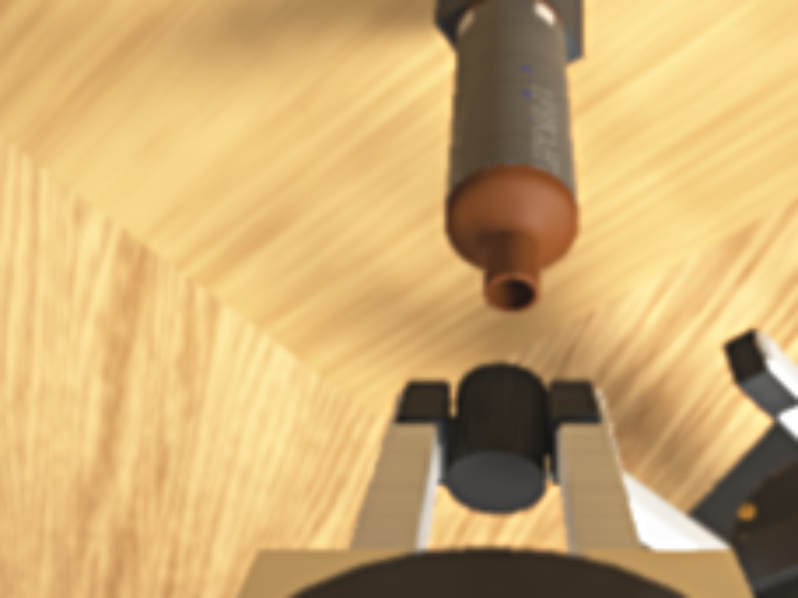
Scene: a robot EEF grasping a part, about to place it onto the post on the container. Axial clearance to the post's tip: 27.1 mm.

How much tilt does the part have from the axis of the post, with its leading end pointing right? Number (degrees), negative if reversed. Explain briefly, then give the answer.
Leading end at (502, 395)
20 mm back along its center line: (496, 474)
If it were straight, that would be at (501, 481)
The difference has a component of 5.0 px left
At about 5.43 px/mm, that's 5.0 / 5.43 = 0.9 mm
Its back end leans asin(0.9 / 20) = 3° that way, so its leading end points right
=> 3

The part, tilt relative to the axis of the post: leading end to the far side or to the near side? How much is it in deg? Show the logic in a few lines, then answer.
Leading end at (502, 395)
20 mm back along its center line: (496, 474)
If it were straight, that would be at (501, 481)
The difference has a component of 6.9 px to the near side
At about 2.91 px/mm, that's 6.9 / 2.91 = 2.4 mm
Its back end leans asin(2.4 / 20) = 7° that way, so its leading end points to the far side
=> far side, 7°

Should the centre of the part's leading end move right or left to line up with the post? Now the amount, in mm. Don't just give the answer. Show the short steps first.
Leading end at (502, 395), post at (512, 295)
Gap along the axis ≈ 27.1 mm
Pushed straight on, it lands at (502, 297)
Its miss has a component of 9.7 px left
Scale that way ≈ 4.55 px/mm
Offset = 9.7 / 4.55 = 2.1 mm
=> right, 2.1 mm

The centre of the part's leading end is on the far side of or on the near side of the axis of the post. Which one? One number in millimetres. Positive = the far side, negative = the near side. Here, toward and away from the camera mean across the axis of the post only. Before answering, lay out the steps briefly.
Leading end at (502, 395), post at (512, 295)
Gap along the axis ≈ 27.1 mm
Pushed straight on, it lands at (502, 297)
Its miss has a component of 2.4 px to the far side
Scale that way ≈ 3.15 px/mm
Offset = 2.4 / 3.15 = 0.8 mm
=> 0.8
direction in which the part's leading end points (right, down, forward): [0.04, -0.67, 0.74]
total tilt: 7°
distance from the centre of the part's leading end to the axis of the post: 2.3 mm
